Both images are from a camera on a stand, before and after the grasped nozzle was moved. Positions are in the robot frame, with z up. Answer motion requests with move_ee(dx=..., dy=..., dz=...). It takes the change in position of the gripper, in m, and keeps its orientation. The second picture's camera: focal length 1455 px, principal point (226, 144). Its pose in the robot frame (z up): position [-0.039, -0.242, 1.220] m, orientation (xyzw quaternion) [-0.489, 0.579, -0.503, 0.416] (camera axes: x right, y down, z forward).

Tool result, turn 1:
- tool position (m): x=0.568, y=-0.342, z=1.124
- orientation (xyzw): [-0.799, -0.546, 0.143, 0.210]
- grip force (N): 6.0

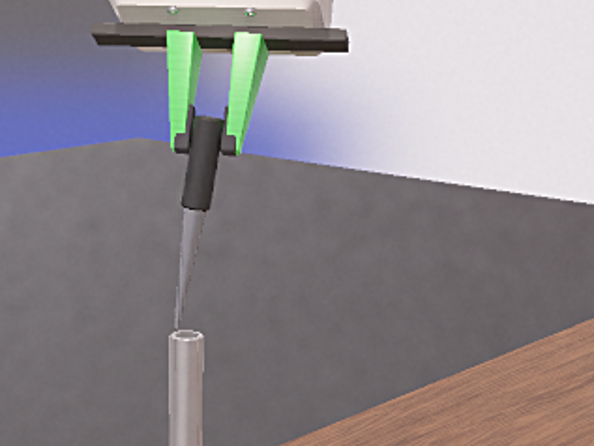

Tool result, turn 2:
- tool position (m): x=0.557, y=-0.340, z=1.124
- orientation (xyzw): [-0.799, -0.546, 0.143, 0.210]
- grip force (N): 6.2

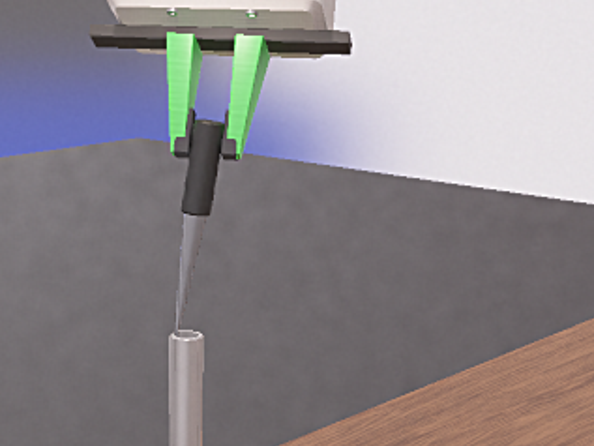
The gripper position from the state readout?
x=0.557, y=-0.340, z=1.124
